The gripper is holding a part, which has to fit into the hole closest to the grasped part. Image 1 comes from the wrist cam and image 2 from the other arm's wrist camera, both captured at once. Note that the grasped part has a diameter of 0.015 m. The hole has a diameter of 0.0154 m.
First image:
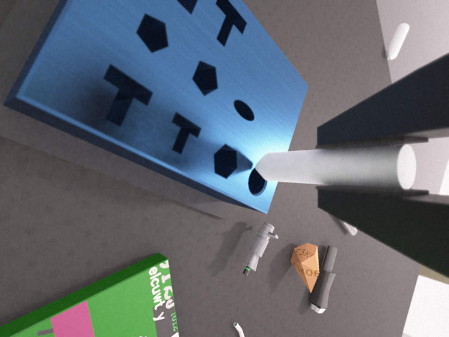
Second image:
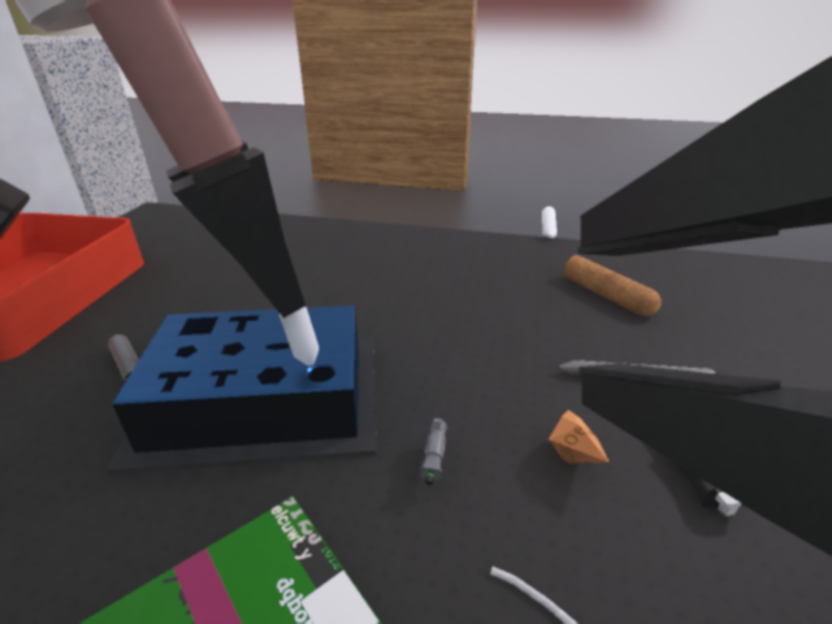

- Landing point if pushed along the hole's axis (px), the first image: [255, 166]

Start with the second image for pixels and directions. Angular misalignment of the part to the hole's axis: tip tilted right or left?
Right

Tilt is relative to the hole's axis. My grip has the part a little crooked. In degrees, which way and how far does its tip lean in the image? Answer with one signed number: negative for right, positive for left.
-8°
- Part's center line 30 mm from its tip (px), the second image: [296, 321]
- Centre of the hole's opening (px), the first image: [258, 180]
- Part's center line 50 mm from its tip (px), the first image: [344, 166]
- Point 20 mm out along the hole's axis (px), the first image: [288, 186]

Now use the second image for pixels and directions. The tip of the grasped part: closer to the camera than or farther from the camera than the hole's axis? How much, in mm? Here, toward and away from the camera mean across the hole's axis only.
Farther, 7.3 mm

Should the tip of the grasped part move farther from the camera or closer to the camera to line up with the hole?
Closer
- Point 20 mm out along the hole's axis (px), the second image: [317, 345]
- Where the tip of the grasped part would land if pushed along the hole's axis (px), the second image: [310, 366]
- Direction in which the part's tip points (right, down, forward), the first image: [-0.59, -0.01, 0.81]
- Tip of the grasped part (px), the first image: [258, 166]

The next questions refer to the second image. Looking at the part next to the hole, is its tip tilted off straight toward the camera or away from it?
Its tip is tilted off toward the camera.

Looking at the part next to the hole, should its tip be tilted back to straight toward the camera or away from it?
Its tip should be tilted back away from the camera.
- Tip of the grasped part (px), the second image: [310, 363]
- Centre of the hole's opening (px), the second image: [321, 372]

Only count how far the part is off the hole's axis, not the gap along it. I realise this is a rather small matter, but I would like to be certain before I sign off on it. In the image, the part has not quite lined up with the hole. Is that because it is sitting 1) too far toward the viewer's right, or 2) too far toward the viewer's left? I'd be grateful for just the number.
2

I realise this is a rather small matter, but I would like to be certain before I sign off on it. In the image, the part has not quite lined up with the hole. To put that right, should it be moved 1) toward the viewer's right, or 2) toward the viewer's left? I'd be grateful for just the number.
1
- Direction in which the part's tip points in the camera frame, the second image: [0.16, 0.85, 0.51]
